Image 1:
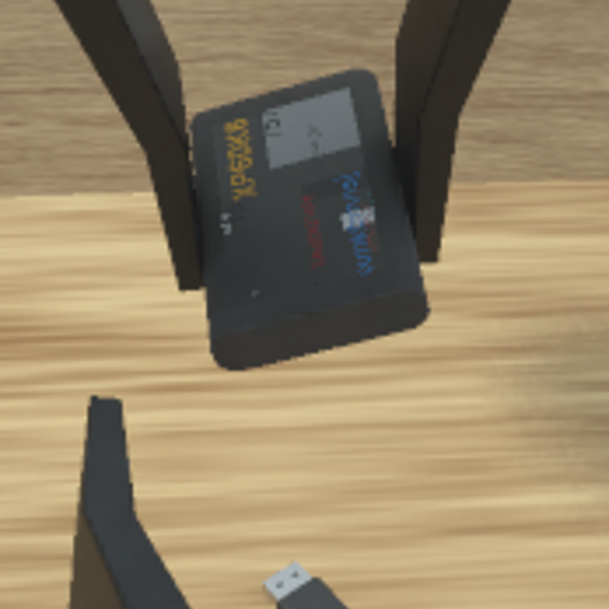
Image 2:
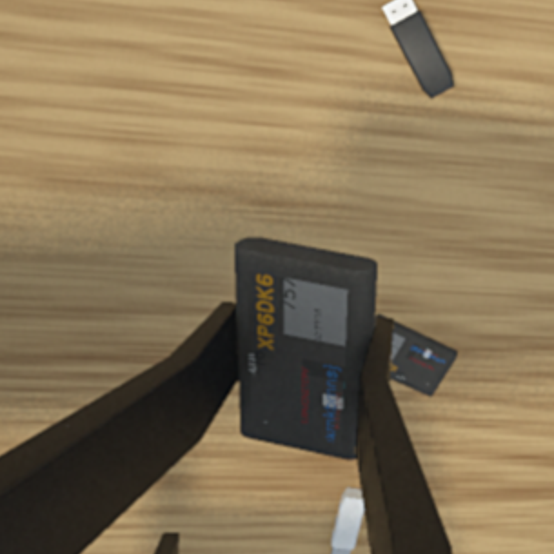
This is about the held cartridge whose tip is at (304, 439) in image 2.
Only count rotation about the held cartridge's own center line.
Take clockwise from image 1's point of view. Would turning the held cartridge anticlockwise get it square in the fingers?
no
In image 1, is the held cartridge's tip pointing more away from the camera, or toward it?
toward
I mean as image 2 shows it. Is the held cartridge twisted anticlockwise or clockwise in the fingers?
clockwise
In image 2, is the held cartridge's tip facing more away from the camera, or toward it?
away
